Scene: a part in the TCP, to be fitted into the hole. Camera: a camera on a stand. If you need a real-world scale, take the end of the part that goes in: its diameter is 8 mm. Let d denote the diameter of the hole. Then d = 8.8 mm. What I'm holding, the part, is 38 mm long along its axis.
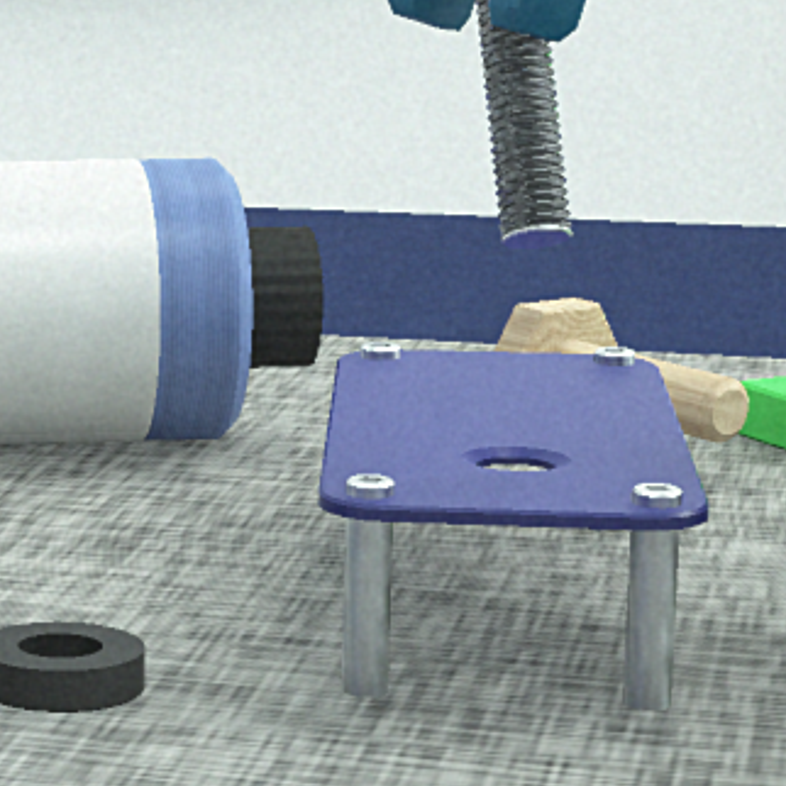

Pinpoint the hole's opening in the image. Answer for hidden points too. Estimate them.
[515, 458]

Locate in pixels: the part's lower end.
[536, 239]

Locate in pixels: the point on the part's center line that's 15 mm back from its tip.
[522, 111]

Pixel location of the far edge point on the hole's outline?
[516, 449]

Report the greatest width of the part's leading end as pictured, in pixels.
71 px

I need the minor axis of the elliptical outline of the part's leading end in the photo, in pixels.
18 px

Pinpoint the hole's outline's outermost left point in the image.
[475, 457]

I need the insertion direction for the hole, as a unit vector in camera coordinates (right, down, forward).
[0.02, 0.97, 0.22]

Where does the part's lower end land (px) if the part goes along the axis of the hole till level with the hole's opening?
[528, 449]

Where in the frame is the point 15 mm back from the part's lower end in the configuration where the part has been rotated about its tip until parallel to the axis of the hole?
[542, 105]

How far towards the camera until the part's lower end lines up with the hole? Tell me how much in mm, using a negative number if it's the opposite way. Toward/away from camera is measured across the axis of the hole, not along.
5.0

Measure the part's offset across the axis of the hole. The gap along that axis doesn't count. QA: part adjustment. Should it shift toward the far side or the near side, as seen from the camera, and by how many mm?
Near side, 5.0 mm

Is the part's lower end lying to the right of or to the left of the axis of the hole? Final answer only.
Right

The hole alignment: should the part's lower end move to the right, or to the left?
Left

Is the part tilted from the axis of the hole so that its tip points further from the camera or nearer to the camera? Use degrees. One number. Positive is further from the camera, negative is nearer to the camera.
-25

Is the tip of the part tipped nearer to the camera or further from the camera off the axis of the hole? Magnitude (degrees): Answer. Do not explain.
Nearer, 25°

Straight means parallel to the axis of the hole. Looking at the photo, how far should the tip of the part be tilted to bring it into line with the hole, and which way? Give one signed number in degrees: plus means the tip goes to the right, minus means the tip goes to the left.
-8°

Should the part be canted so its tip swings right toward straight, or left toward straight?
Left
